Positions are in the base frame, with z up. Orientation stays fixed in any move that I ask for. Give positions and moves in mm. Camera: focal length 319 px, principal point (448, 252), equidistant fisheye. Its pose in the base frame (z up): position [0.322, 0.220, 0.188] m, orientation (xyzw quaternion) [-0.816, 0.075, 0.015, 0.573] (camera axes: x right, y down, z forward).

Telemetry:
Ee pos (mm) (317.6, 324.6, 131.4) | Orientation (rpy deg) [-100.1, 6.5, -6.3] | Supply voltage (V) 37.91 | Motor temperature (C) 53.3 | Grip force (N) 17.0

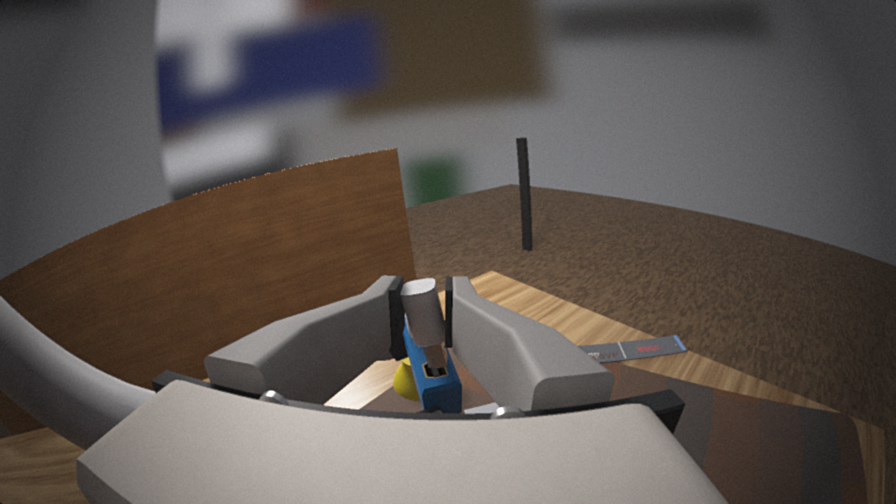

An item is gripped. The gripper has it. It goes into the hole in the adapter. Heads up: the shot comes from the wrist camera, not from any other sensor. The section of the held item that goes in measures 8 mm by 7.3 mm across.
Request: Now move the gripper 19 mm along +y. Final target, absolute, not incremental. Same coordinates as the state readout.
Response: (317.6, 343.6, 131.4)
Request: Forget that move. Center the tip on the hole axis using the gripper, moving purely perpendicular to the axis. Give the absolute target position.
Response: (315.9, 325.5, 131.7)
